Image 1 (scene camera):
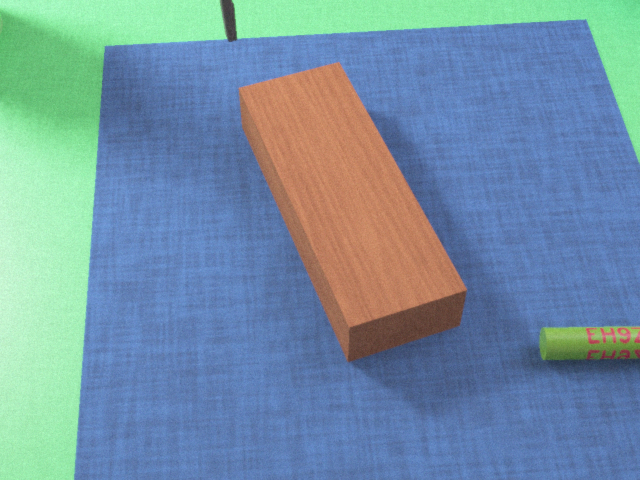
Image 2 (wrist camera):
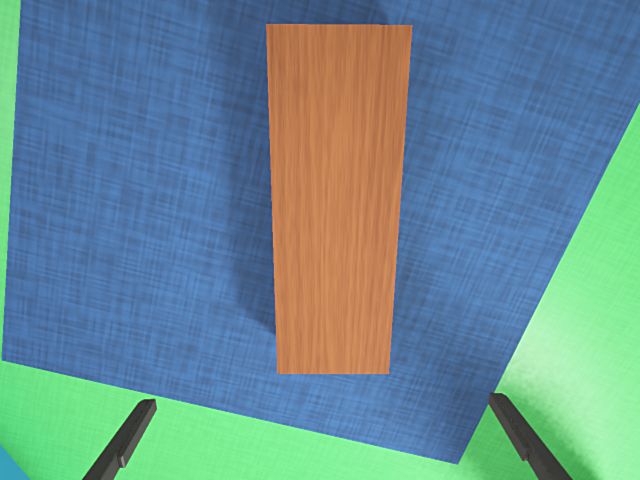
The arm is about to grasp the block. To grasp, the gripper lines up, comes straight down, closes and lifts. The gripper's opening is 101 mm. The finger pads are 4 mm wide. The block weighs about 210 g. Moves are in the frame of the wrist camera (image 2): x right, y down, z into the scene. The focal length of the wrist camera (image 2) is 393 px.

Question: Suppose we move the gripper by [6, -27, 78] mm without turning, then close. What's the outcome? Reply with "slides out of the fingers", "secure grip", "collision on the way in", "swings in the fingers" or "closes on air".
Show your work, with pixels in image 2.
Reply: Open fingertips: [233, 285] and [434, 282]
Their height above the table: 35 mm
Way in: clear.
Between the pads: nothing. They close 3 mm short of it.
Answer: closes on air
